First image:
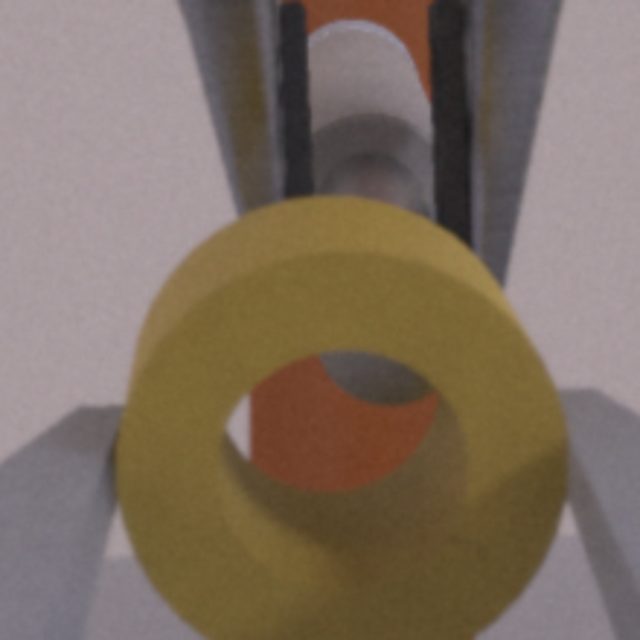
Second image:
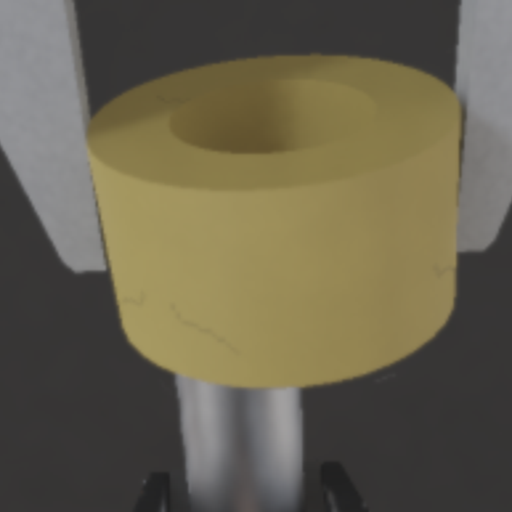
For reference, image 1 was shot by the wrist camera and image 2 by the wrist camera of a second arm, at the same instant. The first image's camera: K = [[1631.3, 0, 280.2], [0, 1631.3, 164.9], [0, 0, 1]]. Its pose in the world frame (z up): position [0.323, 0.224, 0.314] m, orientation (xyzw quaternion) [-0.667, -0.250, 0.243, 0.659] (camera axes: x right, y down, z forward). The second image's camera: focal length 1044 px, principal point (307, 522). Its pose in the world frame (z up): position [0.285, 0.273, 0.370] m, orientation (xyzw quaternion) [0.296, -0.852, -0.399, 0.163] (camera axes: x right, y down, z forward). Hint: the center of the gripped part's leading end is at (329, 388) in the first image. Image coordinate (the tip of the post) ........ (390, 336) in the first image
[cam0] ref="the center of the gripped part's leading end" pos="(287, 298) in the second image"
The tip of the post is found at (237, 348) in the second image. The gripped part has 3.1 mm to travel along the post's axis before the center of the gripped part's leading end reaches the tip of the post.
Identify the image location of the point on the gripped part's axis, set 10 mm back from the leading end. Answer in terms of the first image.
(337, 436)
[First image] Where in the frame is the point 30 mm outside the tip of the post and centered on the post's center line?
(414, 492)
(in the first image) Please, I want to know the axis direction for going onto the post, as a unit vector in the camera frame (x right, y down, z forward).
[0.02, -0.20, 0.98]
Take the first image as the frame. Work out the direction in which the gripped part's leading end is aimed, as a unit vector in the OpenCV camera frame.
[-0.03, -0.20, 0.98]
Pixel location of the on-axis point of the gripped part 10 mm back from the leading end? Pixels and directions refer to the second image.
(278, 191)
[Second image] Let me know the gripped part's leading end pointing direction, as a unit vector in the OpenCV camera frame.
[0.06, 0.76, 0.65]
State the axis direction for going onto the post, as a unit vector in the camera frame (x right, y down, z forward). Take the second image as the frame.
[0.01, 0.76, 0.65]
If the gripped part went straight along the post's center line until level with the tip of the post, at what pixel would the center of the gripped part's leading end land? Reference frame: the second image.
(288, 329)
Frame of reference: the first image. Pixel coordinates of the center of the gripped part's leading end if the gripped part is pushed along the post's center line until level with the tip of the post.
(328, 374)
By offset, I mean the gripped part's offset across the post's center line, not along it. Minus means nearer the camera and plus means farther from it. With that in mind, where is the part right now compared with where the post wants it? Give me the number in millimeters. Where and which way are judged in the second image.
+3.1 mm
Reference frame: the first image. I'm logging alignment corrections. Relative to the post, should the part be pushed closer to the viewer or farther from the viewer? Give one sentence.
It should be pushed closer to the viewer.
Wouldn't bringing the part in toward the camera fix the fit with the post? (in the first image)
Yes
